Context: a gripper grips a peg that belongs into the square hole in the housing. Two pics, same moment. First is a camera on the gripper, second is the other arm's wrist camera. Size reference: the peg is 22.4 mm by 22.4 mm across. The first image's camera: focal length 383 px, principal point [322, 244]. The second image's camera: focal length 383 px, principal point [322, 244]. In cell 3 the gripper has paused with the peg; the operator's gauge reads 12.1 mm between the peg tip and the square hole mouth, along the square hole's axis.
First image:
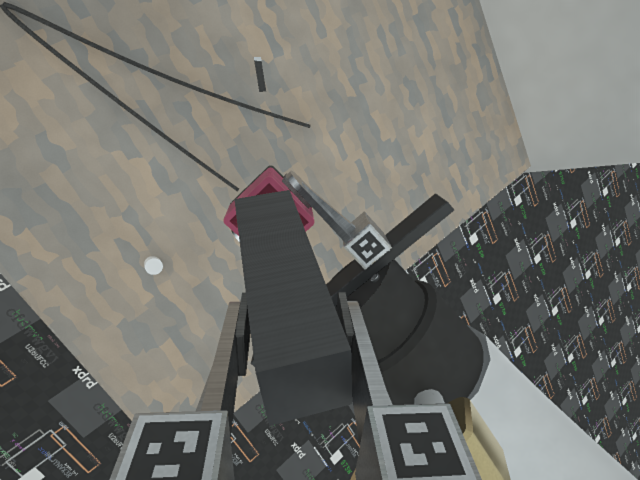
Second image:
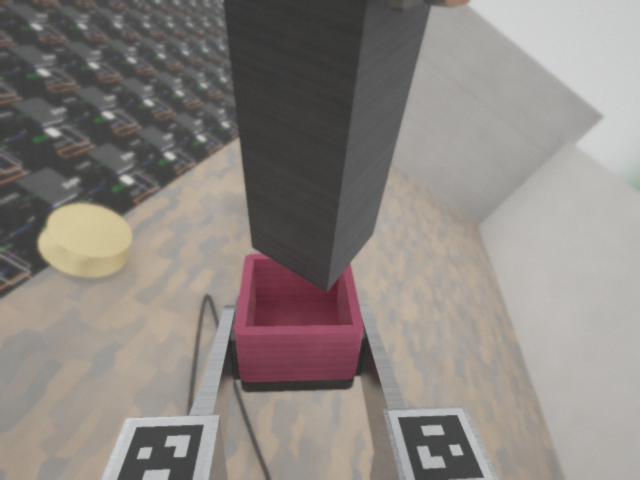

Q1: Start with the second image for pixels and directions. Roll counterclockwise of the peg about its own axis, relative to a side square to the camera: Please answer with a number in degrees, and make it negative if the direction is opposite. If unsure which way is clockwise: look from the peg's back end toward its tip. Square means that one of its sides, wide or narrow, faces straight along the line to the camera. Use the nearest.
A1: -31
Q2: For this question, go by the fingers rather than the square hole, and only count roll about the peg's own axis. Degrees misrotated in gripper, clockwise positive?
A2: -7°
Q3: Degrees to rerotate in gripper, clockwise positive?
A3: +7°
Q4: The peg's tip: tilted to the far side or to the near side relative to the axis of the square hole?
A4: Far side
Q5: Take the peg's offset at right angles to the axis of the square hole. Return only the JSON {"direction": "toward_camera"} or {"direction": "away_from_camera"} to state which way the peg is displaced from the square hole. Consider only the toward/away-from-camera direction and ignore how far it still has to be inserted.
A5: {"direction": "away_from_camera"}
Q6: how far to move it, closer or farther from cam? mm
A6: closer, 5 mm
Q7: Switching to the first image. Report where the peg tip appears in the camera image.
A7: [266, 217]
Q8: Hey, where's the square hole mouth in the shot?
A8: [269, 221]
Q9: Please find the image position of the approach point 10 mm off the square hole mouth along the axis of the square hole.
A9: [268, 229]
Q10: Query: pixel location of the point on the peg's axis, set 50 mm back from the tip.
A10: [285, 297]
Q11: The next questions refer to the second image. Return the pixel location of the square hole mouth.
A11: [298, 288]
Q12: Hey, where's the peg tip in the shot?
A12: [314, 240]
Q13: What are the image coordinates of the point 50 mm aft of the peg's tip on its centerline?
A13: [330, 34]
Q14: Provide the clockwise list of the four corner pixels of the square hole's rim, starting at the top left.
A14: [253, 258], [341, 258], [353, 325], [245, 326]
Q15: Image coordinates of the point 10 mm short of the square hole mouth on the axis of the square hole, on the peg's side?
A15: [299, 259]
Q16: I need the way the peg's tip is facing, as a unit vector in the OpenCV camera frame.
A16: [-0.07, 0.64, 0.77]
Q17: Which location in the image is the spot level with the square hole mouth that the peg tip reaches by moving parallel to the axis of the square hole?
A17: [312, 276]
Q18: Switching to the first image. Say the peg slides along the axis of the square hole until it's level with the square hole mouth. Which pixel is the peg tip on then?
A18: [267, 208]
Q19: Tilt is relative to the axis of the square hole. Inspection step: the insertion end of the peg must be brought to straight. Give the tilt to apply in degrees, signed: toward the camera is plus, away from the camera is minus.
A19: -9°
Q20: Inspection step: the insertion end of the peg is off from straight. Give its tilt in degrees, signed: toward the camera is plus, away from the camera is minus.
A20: 9°
